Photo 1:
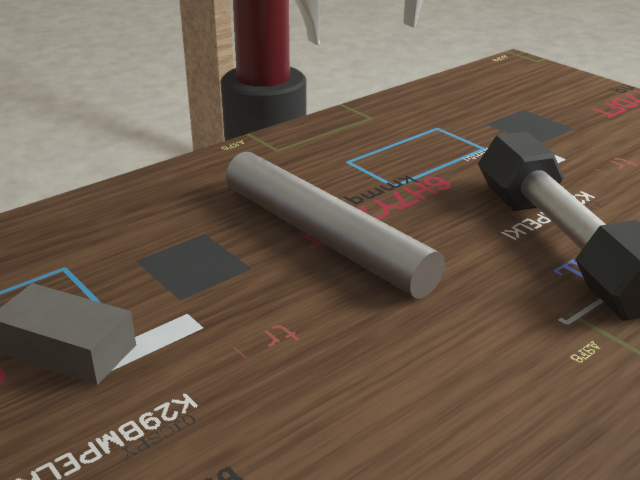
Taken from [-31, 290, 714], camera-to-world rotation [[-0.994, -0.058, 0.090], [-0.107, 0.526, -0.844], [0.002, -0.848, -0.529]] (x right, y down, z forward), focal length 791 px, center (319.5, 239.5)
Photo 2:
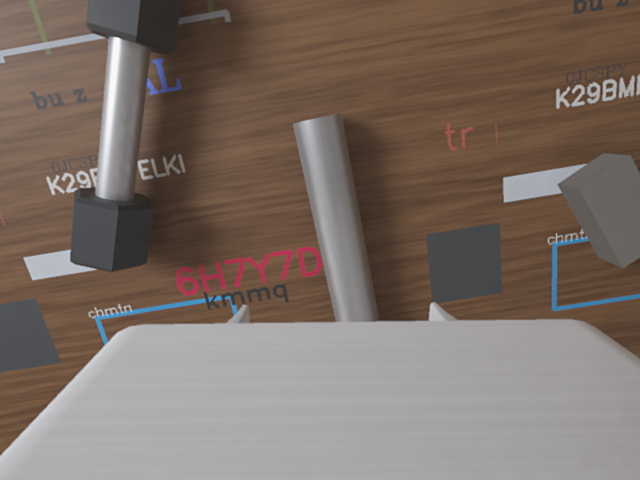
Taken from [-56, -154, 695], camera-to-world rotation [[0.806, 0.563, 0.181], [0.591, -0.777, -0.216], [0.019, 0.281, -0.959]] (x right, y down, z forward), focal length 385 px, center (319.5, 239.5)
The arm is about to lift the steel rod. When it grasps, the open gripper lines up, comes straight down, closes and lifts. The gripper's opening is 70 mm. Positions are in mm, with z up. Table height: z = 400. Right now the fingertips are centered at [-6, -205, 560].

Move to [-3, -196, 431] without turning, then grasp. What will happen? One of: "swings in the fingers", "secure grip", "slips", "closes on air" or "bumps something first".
slips

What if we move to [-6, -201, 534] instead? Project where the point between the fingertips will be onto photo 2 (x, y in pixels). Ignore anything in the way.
[340, 282]

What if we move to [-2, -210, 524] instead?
[334, 293]
